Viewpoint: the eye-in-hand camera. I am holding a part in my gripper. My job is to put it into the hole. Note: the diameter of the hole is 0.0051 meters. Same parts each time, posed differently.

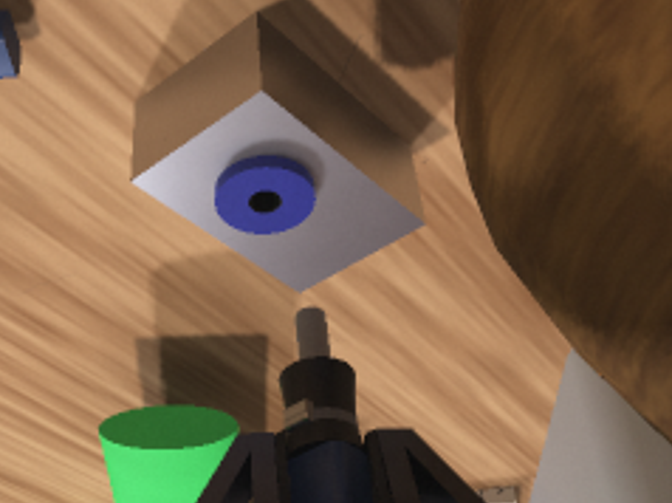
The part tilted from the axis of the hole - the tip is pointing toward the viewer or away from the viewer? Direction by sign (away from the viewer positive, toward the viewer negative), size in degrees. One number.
2.3

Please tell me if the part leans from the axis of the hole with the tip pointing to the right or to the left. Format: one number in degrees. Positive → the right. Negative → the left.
-0.7

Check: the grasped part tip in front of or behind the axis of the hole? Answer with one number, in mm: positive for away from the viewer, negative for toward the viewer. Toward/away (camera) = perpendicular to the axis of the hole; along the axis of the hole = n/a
-3.0

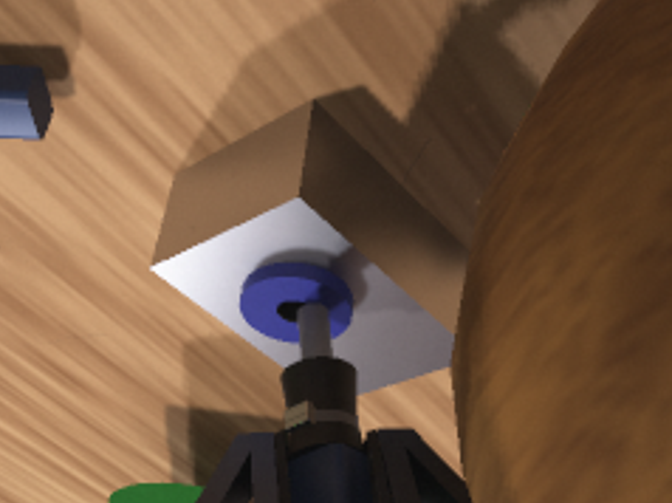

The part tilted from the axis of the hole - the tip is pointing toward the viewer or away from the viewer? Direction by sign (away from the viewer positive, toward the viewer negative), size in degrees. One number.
-0.2

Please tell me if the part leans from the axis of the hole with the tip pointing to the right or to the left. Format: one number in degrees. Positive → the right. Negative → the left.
-10.1

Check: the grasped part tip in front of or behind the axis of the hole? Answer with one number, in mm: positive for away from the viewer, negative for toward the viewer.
-1.4

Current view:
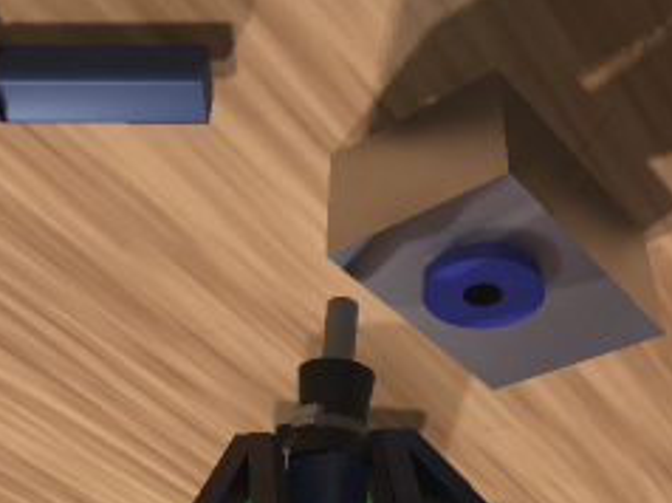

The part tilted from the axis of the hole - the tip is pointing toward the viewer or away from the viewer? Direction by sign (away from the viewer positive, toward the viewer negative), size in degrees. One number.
-7.0

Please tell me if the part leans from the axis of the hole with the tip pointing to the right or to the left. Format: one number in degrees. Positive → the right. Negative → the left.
3.4

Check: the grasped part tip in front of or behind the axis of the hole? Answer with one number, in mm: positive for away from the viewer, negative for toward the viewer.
1.1

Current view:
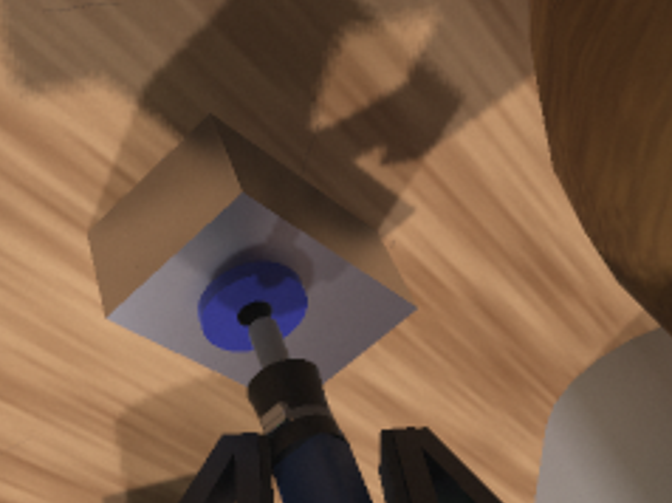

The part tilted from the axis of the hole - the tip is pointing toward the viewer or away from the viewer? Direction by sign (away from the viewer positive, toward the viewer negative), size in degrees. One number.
0.0

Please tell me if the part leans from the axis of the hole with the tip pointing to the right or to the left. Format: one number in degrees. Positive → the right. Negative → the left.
0.0

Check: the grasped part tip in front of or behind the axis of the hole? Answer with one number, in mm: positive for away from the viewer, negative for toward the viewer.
-1.4

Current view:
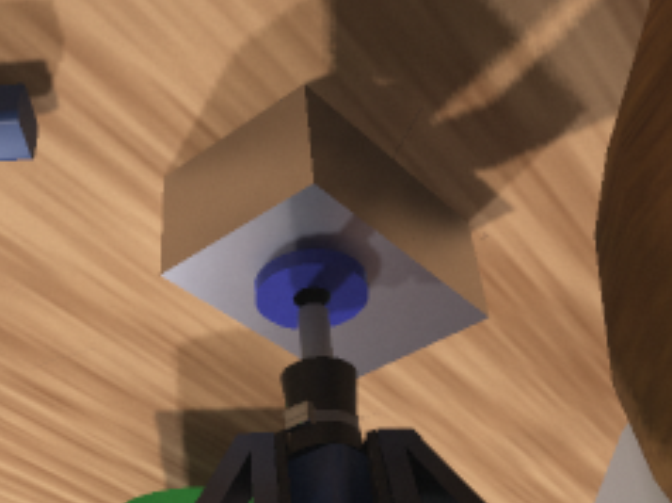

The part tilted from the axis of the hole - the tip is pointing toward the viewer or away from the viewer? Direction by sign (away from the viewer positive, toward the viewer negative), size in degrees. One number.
0.0

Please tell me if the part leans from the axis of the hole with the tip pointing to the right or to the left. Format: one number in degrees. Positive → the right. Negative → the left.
-0.3

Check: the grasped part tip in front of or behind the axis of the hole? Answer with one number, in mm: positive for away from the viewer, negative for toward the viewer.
0.2

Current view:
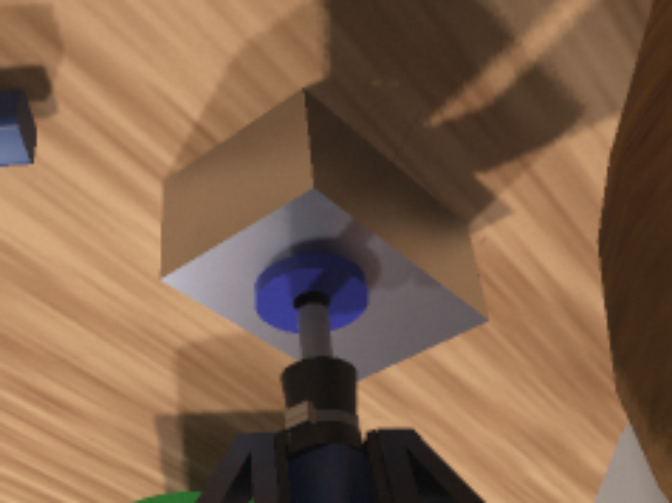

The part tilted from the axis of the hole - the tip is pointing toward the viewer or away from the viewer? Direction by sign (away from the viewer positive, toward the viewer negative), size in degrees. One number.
0.0

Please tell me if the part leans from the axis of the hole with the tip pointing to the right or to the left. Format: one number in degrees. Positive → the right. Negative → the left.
0.0

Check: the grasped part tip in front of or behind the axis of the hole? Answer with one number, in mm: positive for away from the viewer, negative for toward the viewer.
0.0
